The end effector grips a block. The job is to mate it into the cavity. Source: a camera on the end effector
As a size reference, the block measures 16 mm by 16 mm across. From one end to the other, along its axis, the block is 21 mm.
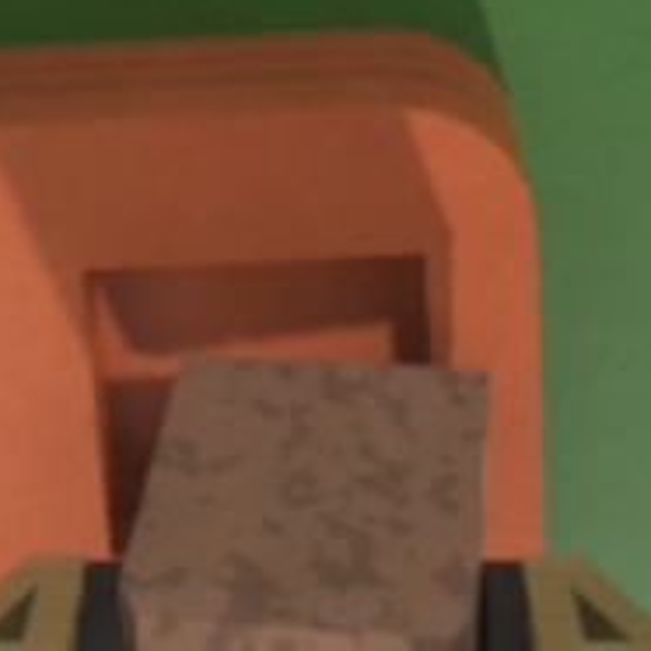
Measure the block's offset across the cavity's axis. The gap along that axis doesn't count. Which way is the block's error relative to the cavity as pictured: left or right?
Right
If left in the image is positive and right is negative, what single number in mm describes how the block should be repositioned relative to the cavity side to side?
+3.9 mm
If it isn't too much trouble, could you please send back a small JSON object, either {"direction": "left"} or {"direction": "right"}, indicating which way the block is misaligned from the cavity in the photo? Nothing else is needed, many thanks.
{"direction": "right"}
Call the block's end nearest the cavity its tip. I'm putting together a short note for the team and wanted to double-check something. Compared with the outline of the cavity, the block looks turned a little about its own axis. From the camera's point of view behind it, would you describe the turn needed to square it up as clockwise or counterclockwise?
Counterclockwise
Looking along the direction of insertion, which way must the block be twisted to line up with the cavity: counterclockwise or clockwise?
counterclockwise
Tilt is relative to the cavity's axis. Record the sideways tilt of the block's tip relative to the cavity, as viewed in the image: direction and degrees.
Right, 6°
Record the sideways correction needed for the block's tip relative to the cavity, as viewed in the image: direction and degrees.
Left, 6°
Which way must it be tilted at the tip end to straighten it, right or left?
left
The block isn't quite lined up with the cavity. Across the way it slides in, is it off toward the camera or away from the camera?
away
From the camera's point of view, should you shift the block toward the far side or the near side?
The near side
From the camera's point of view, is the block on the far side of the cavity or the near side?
The far side
